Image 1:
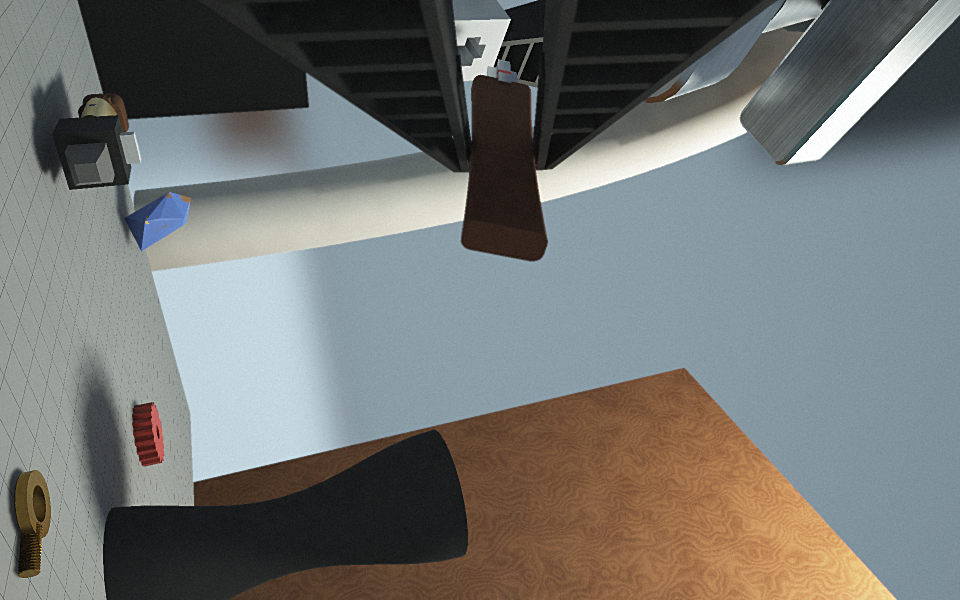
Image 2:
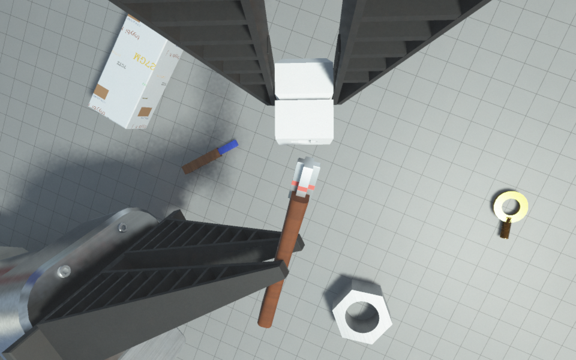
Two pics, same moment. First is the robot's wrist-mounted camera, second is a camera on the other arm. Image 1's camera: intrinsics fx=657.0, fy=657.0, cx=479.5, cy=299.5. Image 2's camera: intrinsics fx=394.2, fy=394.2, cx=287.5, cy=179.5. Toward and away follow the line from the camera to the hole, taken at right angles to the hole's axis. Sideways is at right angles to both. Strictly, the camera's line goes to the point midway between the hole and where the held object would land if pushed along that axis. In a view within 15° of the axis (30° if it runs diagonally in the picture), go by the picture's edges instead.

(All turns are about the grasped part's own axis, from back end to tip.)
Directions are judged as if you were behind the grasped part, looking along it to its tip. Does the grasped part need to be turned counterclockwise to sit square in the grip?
Yes
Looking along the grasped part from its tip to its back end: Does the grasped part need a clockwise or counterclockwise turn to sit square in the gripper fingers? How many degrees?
Clockwise, 14.8 deg
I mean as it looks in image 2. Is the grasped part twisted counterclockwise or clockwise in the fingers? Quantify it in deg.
Counterclockwise, 14.8 deg
